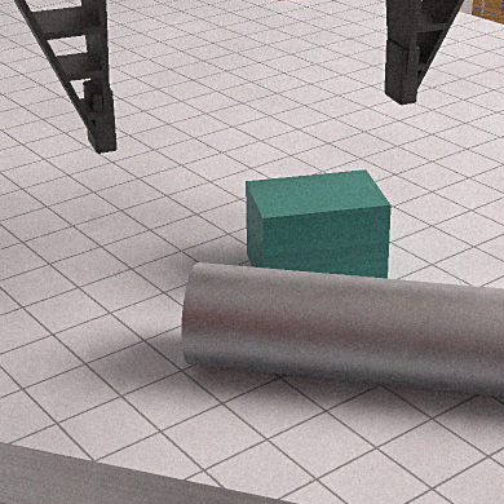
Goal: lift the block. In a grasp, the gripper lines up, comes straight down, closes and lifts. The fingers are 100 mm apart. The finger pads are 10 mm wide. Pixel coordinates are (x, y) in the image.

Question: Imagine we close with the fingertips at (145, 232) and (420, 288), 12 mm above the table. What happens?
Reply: It slips out as the fingers close.
